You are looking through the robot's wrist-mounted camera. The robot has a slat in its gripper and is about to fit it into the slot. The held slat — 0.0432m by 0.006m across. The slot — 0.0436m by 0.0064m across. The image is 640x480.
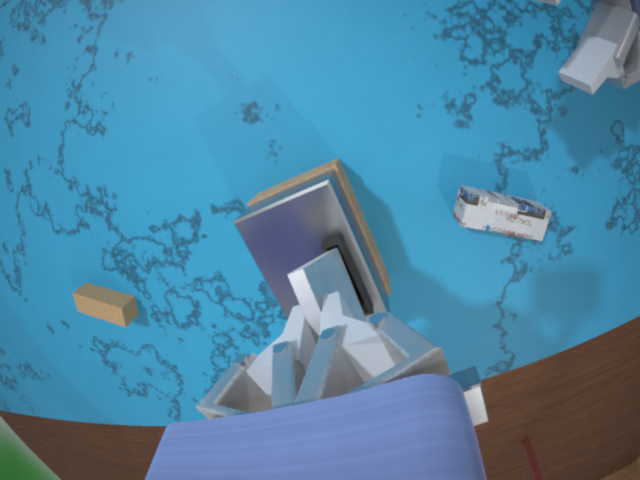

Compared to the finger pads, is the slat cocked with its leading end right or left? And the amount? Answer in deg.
Left, 1°
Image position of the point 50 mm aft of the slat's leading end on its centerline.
(326, 320)
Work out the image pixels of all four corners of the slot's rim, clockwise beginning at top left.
(326, 248), (337, 244), (368, 311), (357, 315)
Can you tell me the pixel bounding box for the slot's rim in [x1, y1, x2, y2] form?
[326, 244, 368, 315]
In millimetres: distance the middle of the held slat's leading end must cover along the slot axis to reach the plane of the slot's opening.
8 mm
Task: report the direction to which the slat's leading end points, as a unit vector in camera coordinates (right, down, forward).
[0.24, -0.09, 0.97]
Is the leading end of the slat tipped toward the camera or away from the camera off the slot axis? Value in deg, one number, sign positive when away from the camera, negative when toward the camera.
16
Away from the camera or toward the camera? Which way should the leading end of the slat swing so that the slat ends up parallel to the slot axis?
Toward
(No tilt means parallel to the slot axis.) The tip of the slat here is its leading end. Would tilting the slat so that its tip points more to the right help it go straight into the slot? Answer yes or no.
no
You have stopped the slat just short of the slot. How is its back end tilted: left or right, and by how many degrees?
Left, 8°
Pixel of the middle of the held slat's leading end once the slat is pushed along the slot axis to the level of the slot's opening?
(348, 281)
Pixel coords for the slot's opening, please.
(348, 281)
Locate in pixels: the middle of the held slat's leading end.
(347, 289)
